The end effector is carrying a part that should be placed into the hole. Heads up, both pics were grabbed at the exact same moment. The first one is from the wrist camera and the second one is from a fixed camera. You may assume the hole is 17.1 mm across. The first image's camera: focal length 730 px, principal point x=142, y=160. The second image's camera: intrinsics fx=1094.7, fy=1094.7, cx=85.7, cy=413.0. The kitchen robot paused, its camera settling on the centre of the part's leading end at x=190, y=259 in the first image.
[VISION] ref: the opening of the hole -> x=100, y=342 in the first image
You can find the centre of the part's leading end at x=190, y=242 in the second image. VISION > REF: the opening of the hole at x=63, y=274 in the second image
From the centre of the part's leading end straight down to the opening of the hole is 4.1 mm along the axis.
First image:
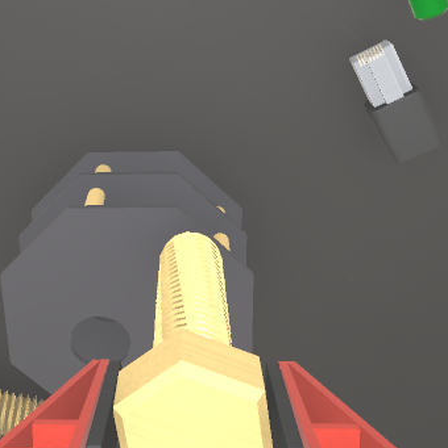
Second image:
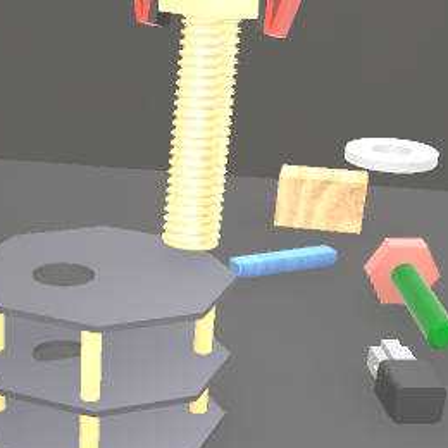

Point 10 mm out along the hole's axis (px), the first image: x=96, y=364
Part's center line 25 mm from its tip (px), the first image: x=191, y=305
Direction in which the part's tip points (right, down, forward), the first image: [0.06, -0.28, 0.96]
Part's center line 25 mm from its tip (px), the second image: x=199, y=152
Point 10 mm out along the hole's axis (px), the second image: x=63, y=238
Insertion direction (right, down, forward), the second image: [-0.02, 0.88, 0.48]
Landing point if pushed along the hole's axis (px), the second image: x=189, y=256
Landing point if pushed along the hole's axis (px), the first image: x=190, y=251

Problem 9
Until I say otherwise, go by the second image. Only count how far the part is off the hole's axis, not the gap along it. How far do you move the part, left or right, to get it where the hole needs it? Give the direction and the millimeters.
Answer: 34.1 mm left

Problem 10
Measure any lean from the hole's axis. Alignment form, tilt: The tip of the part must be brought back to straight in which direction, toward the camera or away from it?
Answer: The tip must be brought back 4° away from the camera.

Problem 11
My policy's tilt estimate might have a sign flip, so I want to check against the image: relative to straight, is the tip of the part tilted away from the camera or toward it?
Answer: The tip is tilted toward the camera.

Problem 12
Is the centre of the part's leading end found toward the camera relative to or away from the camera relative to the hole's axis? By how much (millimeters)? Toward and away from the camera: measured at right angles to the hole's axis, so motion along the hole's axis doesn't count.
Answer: 16.6 mm away

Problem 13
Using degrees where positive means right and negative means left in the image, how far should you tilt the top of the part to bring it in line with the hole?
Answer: -2°

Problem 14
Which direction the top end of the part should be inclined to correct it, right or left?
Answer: It should be inclined to the left.

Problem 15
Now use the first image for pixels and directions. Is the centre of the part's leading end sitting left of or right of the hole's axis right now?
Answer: Right

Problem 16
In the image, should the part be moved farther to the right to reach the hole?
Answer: No

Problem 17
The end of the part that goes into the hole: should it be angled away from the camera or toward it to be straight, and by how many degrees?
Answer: Toward the camera, 4°

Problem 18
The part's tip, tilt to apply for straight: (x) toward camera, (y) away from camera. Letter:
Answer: x
